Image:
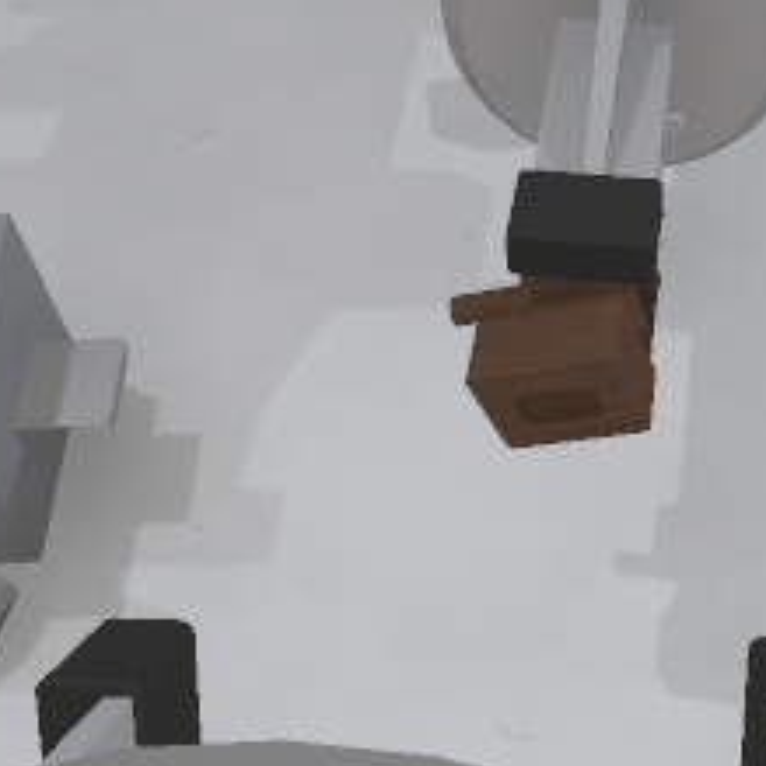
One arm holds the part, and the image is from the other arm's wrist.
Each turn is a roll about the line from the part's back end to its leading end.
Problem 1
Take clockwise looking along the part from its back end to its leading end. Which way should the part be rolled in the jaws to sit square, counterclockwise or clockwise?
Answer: Counterclockwise
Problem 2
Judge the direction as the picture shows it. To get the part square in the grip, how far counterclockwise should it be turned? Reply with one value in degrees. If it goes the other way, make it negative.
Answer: -19
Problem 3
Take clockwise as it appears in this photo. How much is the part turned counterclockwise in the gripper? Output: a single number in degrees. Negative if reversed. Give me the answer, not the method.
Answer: 19
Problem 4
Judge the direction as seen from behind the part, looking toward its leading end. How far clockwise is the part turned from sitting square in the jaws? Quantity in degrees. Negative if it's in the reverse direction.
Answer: 19
